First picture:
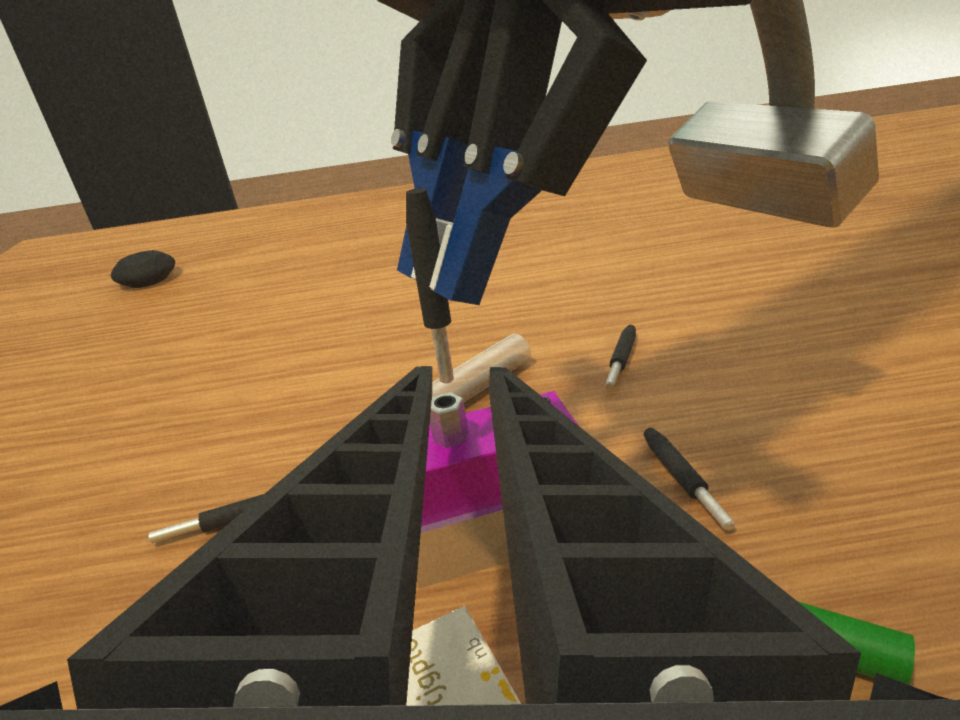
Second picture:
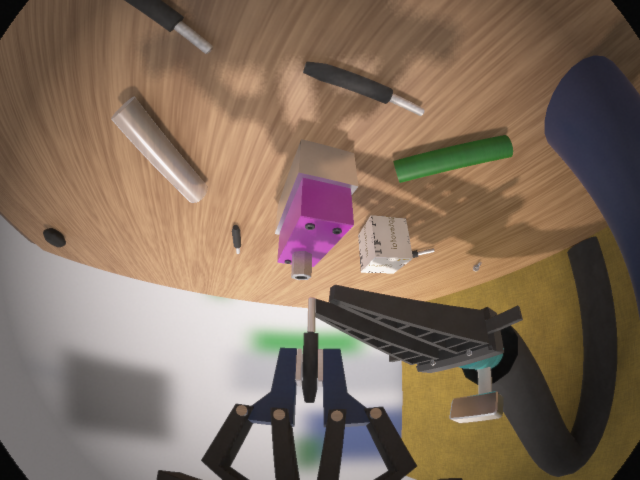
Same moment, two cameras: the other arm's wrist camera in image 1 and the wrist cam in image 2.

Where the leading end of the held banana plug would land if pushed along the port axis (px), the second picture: (312, 278)
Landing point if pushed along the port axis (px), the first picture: (452, 411)
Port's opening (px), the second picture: (301, 277)

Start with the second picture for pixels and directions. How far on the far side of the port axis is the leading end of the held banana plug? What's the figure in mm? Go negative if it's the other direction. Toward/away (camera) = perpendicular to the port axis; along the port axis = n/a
0.7

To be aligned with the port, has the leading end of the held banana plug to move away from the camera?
No
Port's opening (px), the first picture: (444, 401)
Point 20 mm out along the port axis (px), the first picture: (434, 342)
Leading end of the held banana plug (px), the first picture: (447, 380)
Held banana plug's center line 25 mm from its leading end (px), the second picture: (310, 347)
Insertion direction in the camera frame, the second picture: [0.00, -0.90, 0.44]
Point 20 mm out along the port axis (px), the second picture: (300, 316)
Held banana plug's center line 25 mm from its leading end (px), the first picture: (433, 298)
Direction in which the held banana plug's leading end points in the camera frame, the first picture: [0.11, 0.87, 0.48]
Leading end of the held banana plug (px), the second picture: (312, 297)
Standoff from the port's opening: 10.4 mm

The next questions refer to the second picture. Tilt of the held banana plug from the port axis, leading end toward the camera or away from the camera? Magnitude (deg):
1° away
